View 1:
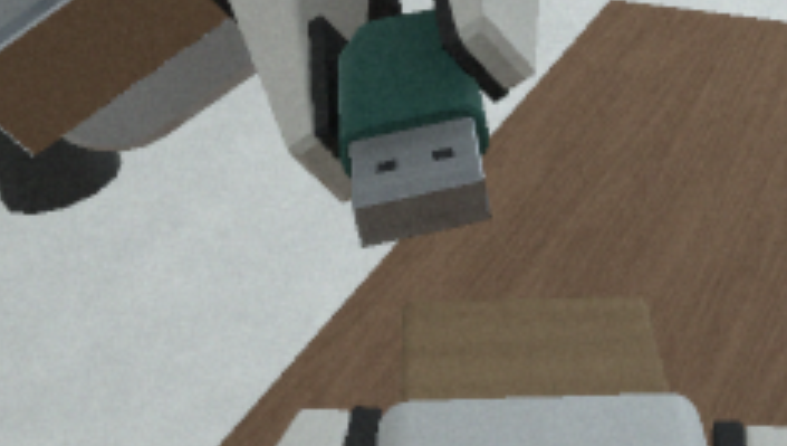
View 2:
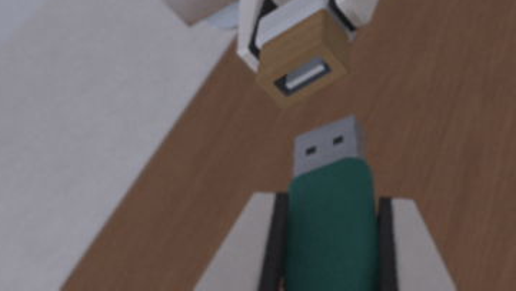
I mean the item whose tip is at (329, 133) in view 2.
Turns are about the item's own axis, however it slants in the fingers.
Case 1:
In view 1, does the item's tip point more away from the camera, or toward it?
Toward
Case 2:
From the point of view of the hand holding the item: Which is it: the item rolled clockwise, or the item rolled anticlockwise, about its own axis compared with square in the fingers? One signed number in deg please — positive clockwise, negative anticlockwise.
-26
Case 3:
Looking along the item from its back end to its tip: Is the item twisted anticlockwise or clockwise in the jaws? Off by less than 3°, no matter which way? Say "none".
Anticlockwise
